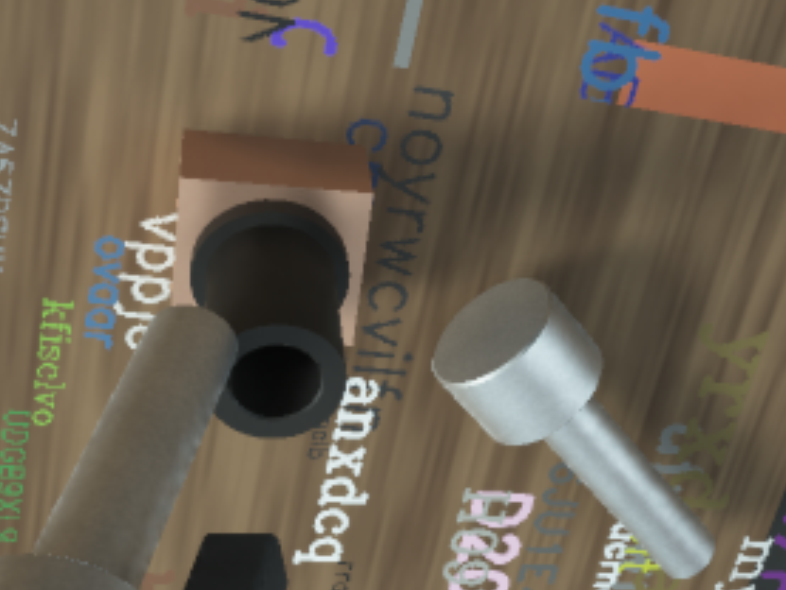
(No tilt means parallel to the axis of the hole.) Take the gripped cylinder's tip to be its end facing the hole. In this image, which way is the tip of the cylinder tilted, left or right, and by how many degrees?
Right, 14.2 degrees
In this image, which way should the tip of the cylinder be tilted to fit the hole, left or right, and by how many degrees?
Left, 14.2 degrees
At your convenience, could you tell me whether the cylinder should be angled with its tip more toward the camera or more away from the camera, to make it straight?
Away
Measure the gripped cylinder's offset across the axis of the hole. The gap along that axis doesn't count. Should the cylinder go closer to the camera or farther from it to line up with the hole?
Farther
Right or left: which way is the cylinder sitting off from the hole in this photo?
left
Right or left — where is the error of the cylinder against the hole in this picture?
Left
